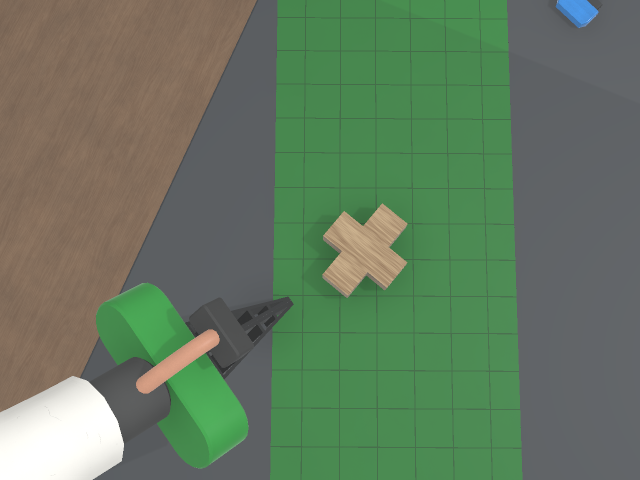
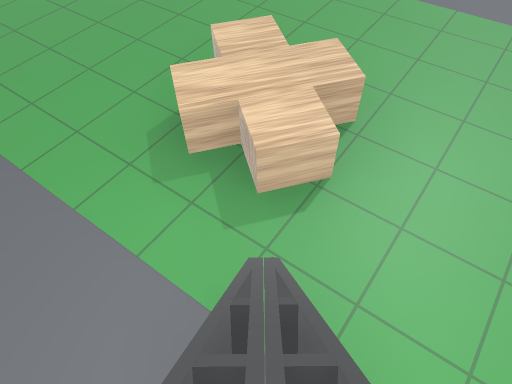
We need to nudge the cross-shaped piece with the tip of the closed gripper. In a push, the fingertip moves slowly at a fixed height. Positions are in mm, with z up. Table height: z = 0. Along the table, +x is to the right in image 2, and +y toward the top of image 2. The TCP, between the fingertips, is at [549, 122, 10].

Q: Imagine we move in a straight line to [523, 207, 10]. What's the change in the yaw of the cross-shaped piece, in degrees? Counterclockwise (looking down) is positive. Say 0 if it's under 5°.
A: -23
